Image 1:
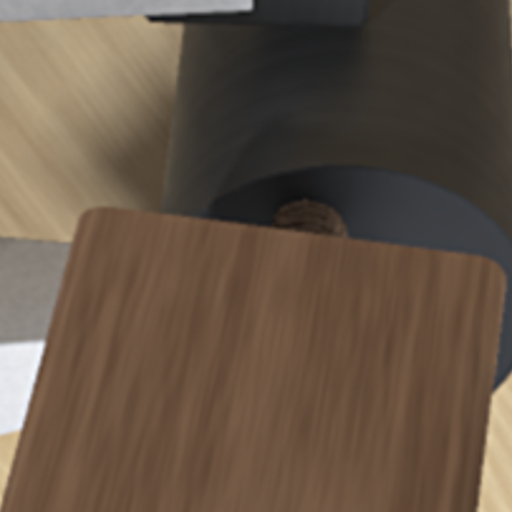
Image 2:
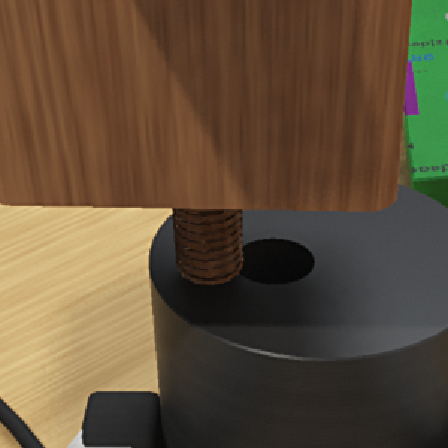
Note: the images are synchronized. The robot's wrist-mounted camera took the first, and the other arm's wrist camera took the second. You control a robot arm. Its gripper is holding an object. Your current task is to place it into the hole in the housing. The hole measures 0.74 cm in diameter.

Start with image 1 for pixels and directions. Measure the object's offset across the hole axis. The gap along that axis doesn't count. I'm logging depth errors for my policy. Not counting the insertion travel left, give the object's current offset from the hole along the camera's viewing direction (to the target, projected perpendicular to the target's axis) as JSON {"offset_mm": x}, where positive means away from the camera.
{"offset_mm": -6}
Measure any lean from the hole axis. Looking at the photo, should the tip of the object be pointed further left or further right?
It should be pointed further left.
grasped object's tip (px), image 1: [309, 229]
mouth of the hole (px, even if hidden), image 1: [327, 280]
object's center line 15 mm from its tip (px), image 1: [282, 367]
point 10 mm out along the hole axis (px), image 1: [325, 370]
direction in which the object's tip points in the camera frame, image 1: [0.14, -0.76, 0.64]
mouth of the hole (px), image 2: [273, 260]
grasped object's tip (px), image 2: [209, 264]
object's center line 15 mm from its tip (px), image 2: [203, 117]
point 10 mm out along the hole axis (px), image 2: [274, 162]
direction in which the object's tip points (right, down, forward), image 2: [-0.05, 0.70, 0.71]
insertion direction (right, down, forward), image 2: [-0.04, 0.77, 0.64]
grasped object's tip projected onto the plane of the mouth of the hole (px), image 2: [210, 271]
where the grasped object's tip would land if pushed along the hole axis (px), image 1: [309, 223]
